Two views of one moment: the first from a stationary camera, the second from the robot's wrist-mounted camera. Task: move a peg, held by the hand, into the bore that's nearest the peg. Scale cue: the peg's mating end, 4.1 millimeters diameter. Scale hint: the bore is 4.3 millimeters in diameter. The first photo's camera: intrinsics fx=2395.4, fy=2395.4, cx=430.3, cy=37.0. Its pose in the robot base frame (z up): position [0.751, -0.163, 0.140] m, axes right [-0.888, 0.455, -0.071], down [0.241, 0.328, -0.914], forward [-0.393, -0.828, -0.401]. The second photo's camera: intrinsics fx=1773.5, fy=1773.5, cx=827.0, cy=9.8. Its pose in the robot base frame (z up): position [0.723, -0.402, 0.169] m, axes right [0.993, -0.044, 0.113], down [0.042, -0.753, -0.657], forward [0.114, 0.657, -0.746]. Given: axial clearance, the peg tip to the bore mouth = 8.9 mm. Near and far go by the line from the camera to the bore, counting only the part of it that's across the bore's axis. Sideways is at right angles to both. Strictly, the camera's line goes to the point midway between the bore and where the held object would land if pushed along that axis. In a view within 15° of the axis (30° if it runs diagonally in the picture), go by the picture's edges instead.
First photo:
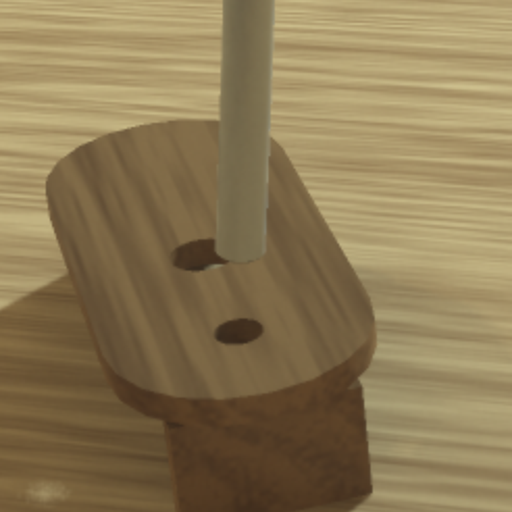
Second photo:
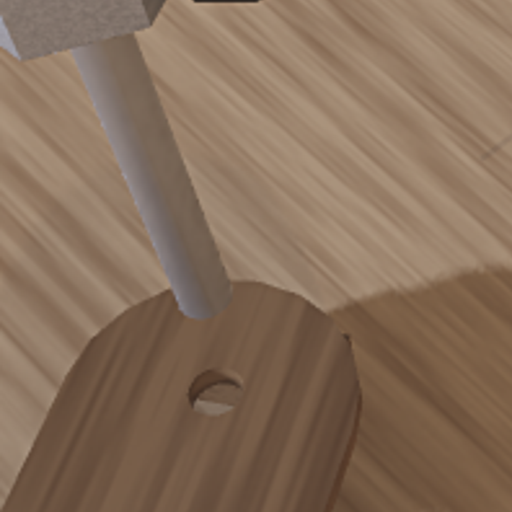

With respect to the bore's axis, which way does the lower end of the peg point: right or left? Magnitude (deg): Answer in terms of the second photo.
4° right

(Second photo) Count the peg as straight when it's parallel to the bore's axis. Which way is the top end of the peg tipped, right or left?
It's tipped left.

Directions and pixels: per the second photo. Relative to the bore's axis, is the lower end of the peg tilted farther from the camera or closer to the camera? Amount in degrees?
7° closer

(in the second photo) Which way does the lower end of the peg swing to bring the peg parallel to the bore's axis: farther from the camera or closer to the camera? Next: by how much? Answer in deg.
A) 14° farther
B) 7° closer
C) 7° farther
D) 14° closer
C

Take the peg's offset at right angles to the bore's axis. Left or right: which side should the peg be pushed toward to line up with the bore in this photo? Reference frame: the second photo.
left

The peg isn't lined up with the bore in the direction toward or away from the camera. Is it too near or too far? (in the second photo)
Too far
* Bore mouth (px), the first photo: [238, 331]
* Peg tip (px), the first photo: [240, 253]
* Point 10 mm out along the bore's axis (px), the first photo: [226, 227]
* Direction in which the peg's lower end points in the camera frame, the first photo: [-0.06, 0.91, 0.42]
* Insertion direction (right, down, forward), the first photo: [0.07, 0.91, 0.40]
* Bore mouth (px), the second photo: [216, 391]
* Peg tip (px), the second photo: [207, 300]
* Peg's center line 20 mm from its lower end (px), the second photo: [137, 127]
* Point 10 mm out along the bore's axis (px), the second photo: [197, 325]
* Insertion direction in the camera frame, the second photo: [-0.11, 0.66, 0.75]
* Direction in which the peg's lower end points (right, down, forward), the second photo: [0.00, 0.72, 0.70]
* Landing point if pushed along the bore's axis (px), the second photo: [223, 358]
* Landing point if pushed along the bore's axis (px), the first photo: [251, 347]

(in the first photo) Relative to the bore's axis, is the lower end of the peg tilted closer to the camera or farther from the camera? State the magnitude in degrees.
2° farther
